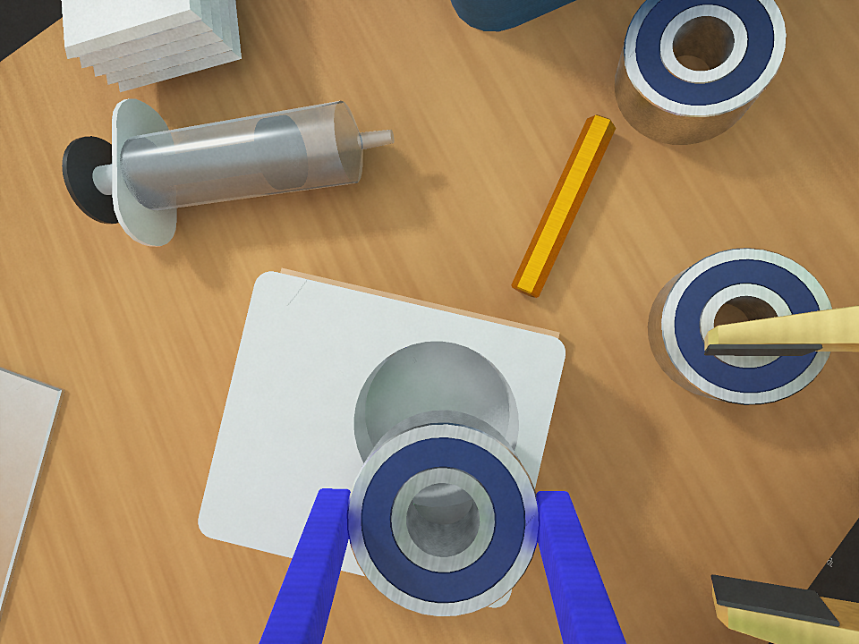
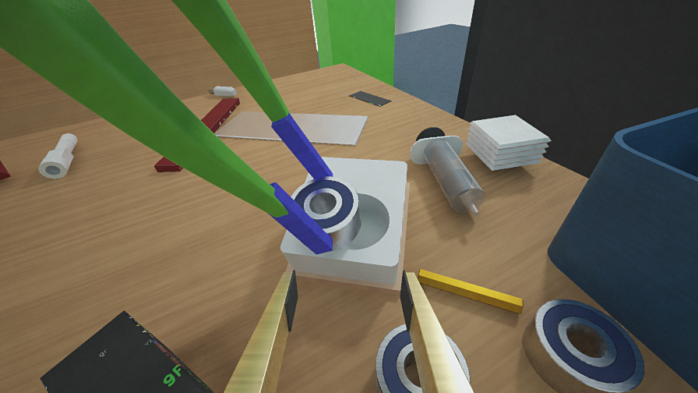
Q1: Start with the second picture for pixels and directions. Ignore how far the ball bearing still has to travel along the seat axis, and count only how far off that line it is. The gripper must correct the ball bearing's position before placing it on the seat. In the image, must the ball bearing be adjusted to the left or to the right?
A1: To the right
